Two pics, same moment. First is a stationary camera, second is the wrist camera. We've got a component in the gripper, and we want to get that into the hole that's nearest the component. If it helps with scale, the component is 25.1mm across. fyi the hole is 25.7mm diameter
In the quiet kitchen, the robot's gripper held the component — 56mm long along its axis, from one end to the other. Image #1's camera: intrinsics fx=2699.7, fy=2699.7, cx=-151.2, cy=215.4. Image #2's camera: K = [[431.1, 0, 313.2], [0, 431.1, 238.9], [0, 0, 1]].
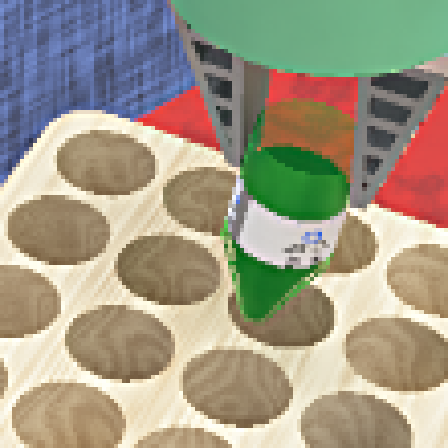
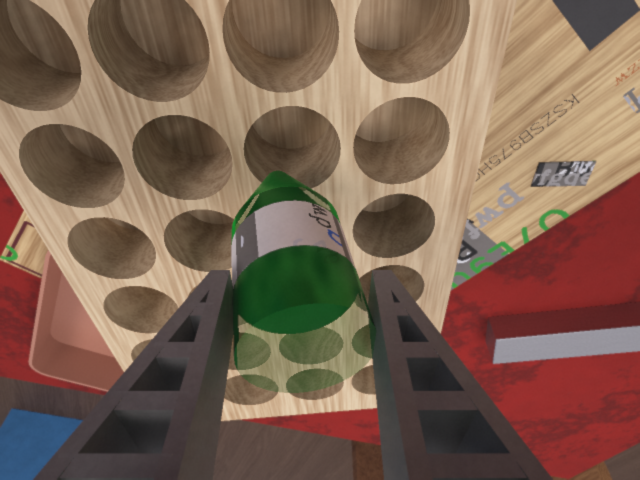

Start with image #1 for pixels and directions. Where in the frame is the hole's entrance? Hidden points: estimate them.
(282, 311)

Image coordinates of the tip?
(253, 313)

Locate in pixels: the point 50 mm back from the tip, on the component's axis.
(304, 156)

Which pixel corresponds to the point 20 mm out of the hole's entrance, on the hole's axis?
(294, 248)

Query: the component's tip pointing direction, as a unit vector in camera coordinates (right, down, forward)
[-0.12, 0.72, 0.68]

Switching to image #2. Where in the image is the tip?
(277, 180)

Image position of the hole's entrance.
(292, 152)

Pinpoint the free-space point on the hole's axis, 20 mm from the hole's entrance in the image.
(294, 195)

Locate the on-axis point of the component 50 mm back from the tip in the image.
(302, 325)

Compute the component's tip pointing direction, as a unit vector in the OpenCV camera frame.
[-0.16, -0.63, 0.76]

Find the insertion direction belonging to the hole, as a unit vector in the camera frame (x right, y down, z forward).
[-0.06, -0.65, 0.76]

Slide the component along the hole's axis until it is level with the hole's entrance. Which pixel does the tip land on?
(277, 175)

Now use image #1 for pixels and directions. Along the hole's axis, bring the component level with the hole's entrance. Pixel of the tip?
(252, 321)

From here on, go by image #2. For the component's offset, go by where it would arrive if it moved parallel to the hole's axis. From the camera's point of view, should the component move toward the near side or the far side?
Toward the near side.

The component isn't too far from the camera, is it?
Yes, it is.

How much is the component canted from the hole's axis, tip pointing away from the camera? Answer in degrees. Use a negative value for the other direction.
1

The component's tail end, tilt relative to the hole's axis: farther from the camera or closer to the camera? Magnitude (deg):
closer, 1 degree

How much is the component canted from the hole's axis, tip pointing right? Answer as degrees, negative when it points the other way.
-6

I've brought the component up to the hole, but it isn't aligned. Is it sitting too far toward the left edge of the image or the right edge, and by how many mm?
The left edge, 4.2 mm

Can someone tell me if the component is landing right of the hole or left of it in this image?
It's landing left of it.

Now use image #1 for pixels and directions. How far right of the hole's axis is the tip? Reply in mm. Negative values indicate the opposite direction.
-6.3
